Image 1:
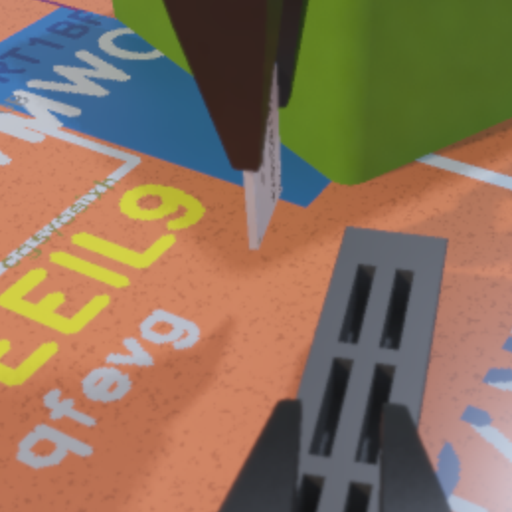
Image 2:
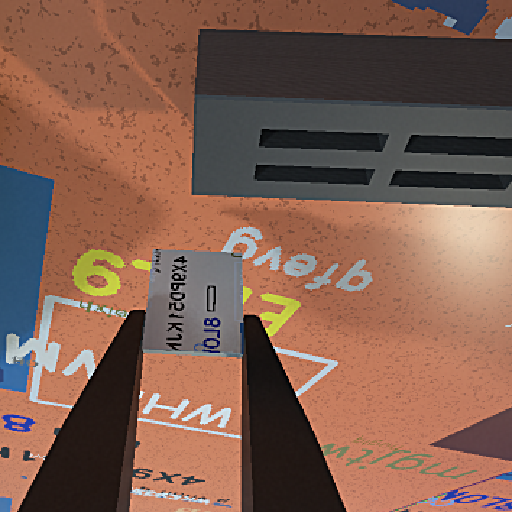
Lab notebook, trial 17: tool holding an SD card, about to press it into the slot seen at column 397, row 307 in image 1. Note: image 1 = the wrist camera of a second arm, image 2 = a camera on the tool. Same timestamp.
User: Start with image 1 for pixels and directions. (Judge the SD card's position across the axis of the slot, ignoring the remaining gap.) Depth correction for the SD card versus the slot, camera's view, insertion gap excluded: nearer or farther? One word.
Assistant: nearer
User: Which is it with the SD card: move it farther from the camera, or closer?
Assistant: Move it closer to the camera, 31.0 mm.
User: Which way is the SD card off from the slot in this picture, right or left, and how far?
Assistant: Left, 30.3 mm
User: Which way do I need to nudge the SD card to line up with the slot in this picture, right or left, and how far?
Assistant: Right, 30.3 mm
